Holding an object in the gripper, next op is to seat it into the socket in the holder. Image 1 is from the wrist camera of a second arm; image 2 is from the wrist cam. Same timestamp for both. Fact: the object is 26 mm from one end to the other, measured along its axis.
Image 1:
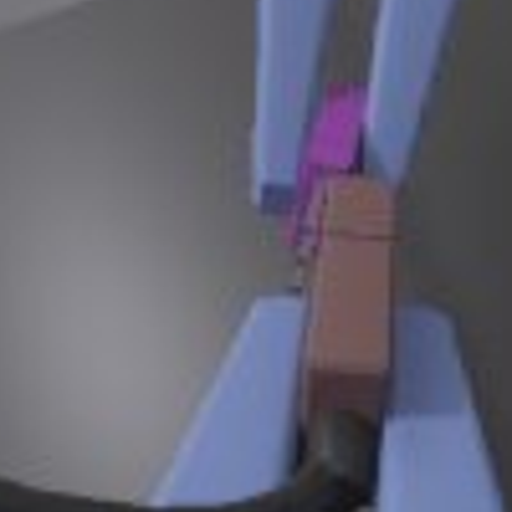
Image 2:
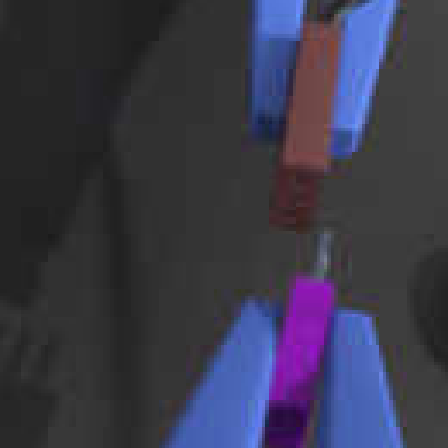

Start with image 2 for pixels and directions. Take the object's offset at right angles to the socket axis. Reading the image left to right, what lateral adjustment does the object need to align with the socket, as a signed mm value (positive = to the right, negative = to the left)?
-4.6 mm

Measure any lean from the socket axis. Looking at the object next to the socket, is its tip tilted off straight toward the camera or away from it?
Its tip is tilted off away from the camera.

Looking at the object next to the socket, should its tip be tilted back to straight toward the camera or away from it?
Its tip should be tilted back toward the camera.

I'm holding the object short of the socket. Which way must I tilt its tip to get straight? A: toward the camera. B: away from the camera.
A

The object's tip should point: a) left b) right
a

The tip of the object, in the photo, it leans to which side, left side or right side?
right

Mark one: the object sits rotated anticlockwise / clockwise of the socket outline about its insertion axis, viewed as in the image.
anticlockwise

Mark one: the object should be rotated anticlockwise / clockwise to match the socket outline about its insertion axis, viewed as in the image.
clockwise

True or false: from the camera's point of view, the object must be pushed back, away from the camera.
False

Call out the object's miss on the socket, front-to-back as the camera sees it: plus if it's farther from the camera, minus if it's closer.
+5.3 mm
